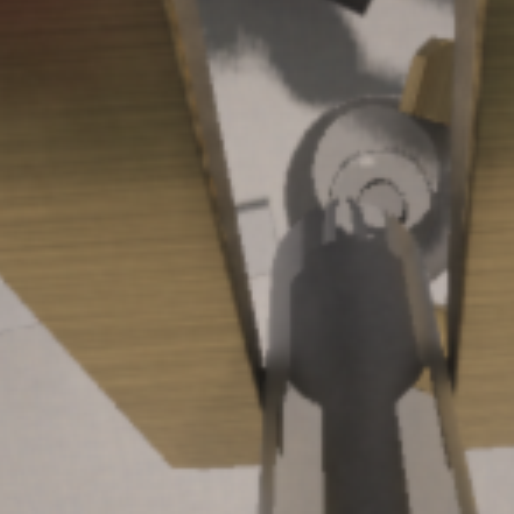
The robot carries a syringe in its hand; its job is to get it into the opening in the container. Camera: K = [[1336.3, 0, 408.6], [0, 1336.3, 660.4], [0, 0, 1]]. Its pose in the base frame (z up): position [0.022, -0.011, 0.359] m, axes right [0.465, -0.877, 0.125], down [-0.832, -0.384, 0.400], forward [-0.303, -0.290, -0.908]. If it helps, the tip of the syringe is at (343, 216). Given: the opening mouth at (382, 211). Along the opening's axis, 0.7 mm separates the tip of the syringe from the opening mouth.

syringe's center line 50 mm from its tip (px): (364, 477)
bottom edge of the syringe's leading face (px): (344, 235)
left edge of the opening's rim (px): (356, 211)
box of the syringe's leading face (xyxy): [324, 196, 363, 235]
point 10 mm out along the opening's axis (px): (383, 218)
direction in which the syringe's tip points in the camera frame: [-0.06, -0.58, 0.81]
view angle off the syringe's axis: 17°
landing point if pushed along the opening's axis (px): (344, 215)
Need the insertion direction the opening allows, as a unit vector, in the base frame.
[0.02, -0.10, -0.99]
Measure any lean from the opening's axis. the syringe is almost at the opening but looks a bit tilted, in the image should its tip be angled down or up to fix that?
its tip should be angled down.
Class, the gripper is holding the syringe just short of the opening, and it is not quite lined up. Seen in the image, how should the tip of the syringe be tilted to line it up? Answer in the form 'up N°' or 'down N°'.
down 14°
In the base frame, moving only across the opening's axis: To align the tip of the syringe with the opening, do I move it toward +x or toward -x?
+x
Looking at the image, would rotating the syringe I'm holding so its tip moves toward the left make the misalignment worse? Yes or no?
Yes
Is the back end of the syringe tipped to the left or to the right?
right
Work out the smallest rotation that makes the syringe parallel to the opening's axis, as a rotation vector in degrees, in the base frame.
[-8, 11, -1]
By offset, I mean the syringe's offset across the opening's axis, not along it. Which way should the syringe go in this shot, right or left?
It should go right.
